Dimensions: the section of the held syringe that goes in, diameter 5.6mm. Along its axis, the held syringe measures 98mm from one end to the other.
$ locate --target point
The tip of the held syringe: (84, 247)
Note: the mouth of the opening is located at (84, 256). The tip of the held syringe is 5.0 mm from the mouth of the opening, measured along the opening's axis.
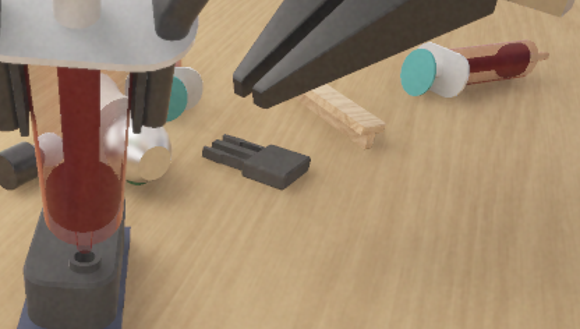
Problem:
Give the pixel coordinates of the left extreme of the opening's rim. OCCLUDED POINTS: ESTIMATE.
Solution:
(73, 256)
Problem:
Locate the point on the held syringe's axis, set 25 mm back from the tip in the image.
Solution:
(83, 199)
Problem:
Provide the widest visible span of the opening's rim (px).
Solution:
22
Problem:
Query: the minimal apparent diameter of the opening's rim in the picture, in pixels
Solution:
13
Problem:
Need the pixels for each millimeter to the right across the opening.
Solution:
3.1
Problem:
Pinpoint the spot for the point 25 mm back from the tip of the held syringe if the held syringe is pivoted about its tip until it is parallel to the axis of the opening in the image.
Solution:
(82, 173)
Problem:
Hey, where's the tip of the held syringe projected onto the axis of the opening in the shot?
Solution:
(84, 243)
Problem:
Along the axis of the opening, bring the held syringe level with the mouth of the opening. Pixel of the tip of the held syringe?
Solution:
(84, 260)
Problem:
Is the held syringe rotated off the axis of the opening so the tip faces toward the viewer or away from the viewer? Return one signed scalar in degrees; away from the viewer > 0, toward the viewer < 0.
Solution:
25
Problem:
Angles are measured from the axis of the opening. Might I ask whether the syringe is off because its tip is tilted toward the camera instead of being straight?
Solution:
No
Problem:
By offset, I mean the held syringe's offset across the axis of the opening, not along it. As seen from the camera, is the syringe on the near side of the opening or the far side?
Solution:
near
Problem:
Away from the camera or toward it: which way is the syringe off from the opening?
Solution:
toward
